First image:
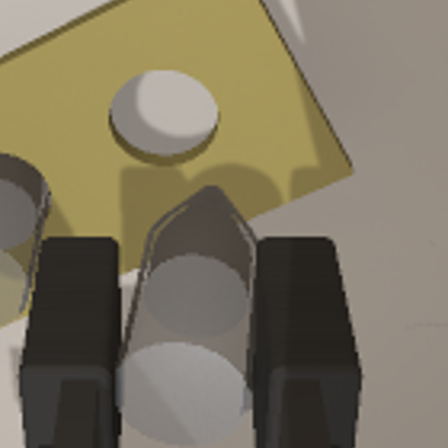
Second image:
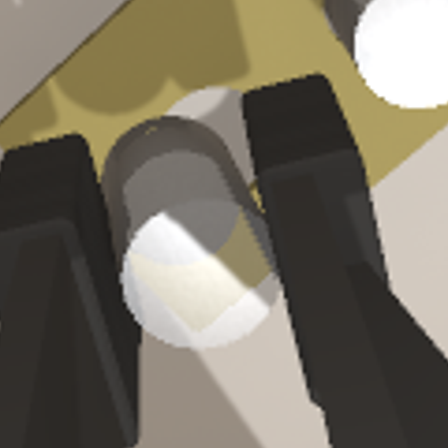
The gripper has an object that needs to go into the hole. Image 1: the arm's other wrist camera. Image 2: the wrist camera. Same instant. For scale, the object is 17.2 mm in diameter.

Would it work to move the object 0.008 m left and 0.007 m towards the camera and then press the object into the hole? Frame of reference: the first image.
Not yet. Tilt the object's rear end 5.4° right, pivoting on its leading end. Then make that move, and guide it straight in.
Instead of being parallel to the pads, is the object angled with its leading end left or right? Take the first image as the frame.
Right
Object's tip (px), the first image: (211, 196)
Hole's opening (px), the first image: (163, 119)
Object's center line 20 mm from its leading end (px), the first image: (199, 272)
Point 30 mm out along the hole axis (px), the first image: (157, 222)
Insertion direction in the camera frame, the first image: [0.02, -0.52, 0.85]
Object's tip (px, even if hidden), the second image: (154, 143)
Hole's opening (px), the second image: (216, 146)
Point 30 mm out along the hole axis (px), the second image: (232, 224)
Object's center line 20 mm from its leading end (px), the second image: (172, 192)
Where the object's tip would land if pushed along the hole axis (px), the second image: (153, 115)
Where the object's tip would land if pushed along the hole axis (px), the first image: (211, 156)
